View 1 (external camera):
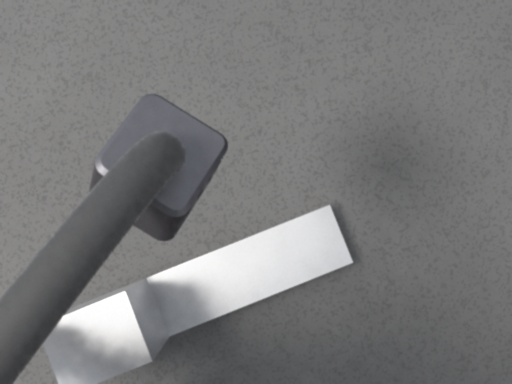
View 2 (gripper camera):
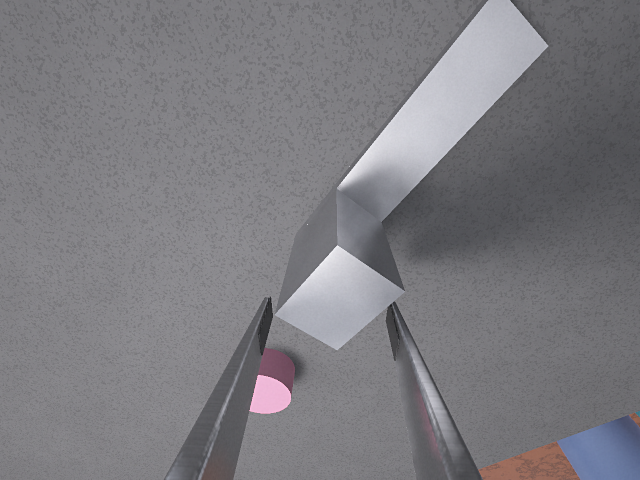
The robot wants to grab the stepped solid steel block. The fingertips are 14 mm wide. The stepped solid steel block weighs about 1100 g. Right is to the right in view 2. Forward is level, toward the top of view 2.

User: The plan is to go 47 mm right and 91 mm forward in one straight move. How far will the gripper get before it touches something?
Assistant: About 18 mm
